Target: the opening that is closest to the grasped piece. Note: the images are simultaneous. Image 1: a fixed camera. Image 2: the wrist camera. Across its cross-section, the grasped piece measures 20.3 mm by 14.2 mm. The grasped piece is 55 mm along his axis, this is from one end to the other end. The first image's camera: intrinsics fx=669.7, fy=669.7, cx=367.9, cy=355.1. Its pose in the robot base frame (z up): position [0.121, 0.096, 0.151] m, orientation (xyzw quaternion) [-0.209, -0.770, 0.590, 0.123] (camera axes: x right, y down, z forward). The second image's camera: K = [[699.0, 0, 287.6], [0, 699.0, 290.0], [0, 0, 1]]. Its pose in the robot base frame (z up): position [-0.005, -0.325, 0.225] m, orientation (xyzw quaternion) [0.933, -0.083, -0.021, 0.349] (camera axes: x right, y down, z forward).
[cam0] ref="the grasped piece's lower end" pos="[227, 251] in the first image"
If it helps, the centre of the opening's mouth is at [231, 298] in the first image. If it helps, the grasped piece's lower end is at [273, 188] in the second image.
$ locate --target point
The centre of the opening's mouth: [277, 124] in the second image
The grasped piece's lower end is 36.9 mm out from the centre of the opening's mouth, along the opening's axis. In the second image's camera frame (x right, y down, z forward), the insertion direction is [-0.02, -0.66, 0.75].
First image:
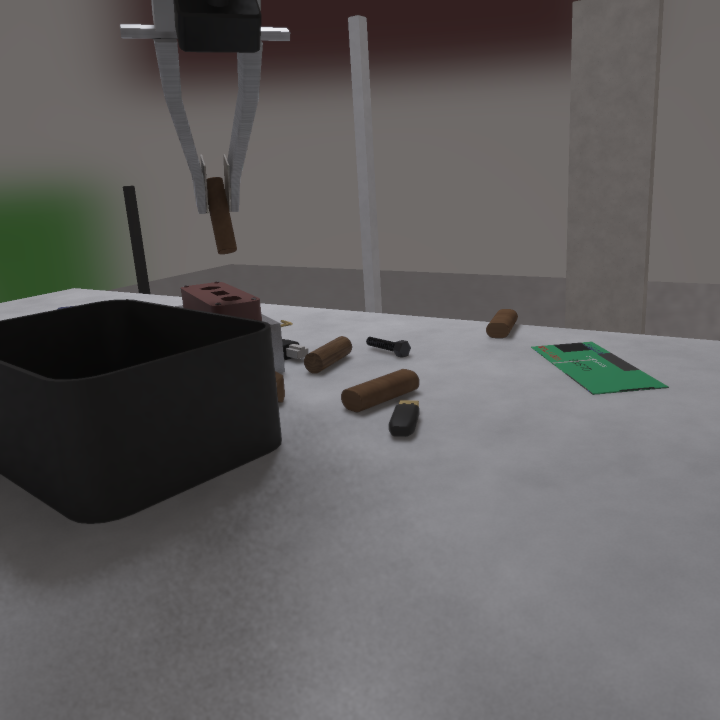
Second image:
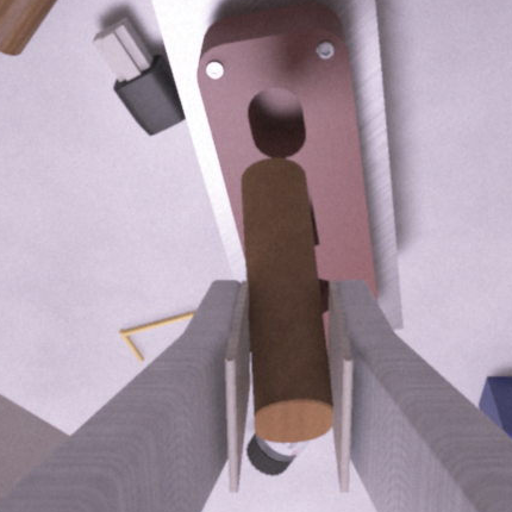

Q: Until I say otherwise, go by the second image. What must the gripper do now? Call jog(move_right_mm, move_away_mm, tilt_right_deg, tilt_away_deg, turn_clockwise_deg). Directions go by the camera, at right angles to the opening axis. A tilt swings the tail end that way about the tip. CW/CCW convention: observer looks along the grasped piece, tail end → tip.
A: jog(1.0, 3.9, -3, -17, -10)
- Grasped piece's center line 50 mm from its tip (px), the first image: [214, 187]
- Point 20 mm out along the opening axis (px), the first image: [228, 273]
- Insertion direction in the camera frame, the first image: [0.06, 0.96, 0.27]
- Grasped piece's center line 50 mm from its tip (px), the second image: [292, 399]
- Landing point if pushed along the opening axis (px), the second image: [273, 110]
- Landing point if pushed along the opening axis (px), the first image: [233, 299]
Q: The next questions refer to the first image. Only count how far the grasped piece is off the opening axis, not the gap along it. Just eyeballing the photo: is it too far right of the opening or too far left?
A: It's too far right.
